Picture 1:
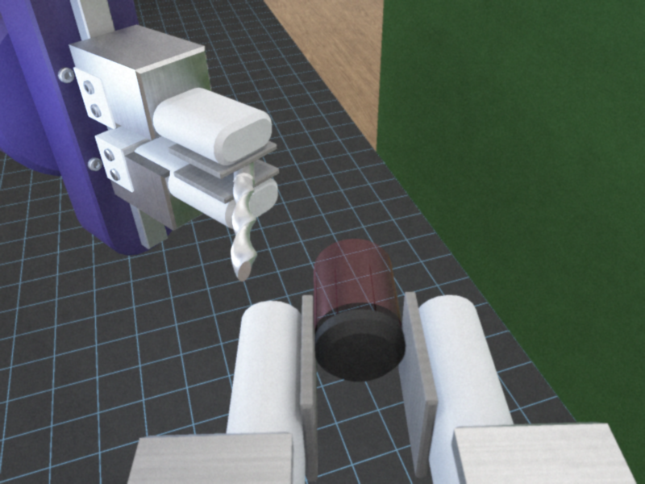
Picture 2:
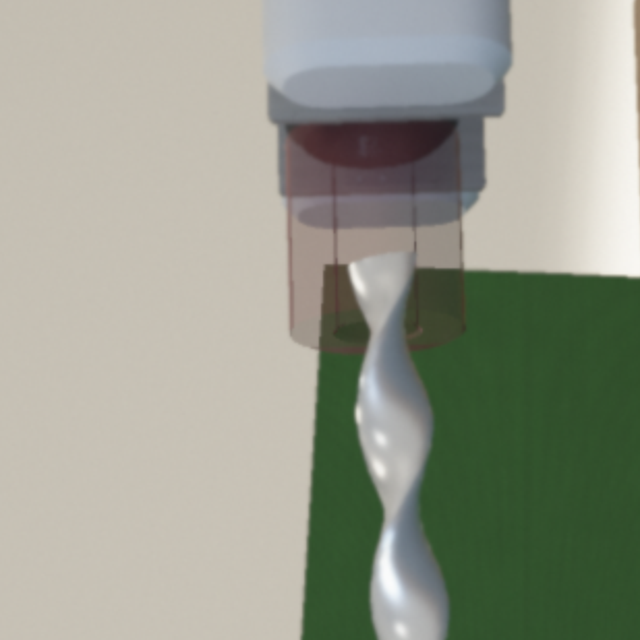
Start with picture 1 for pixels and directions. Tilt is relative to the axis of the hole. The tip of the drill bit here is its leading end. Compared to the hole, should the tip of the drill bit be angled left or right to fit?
Left.

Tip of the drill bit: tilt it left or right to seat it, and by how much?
Left by 6°

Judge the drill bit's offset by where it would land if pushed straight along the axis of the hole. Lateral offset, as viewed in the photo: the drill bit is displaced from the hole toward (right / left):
Left

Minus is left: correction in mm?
24.5 mm

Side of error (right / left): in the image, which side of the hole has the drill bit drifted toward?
Left

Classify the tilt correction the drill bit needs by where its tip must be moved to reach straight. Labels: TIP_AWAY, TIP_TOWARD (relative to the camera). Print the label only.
TIP_AWAY

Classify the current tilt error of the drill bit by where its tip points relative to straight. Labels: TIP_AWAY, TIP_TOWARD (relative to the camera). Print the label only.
TIP_TOWARD

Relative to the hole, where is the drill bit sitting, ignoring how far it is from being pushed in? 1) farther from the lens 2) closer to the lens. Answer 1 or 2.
1

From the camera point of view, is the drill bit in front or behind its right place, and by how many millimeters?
Behind, 1.9 mm
